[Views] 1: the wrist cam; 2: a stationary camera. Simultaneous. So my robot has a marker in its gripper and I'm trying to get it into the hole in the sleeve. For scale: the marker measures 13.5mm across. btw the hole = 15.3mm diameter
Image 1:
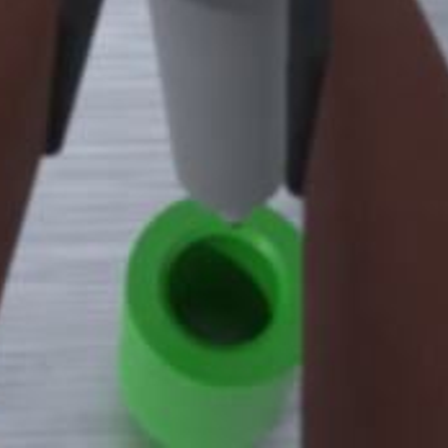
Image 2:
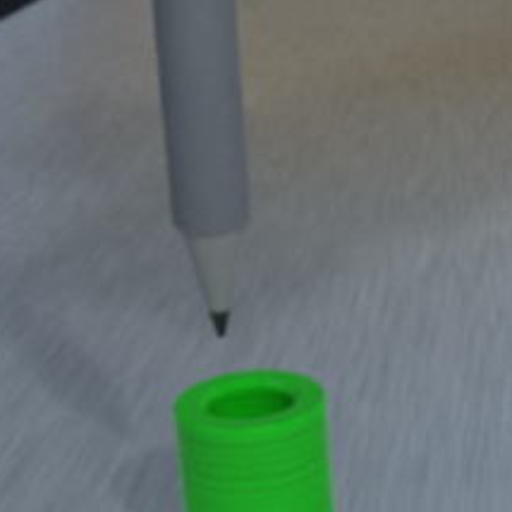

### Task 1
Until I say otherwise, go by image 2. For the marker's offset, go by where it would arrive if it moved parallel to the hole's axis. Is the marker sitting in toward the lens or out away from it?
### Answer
out
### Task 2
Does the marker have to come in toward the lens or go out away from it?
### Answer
in
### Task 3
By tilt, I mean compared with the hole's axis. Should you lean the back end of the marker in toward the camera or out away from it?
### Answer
away
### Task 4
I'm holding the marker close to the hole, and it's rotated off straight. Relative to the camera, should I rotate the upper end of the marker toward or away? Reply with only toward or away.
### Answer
away
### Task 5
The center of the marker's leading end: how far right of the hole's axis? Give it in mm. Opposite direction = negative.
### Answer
-3.9
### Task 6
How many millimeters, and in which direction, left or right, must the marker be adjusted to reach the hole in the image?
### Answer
3.9 mm, right
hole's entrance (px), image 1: [224, 286]
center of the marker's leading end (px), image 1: [235, 223]
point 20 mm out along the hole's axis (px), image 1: [238, 229]
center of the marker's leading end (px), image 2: [221, 336]
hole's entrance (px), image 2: [249, 398]
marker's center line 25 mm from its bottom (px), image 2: [210, 204]
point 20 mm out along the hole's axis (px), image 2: [239, 289]
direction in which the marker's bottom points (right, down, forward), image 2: [0.04, 0.93, 0.36]
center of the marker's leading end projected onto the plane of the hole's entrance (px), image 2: [227, 396]
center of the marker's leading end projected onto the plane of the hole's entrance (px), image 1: [227, 255]
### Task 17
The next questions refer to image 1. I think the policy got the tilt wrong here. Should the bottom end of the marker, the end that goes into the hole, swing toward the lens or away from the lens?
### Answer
toward
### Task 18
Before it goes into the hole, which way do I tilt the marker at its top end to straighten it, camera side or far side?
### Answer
Far side
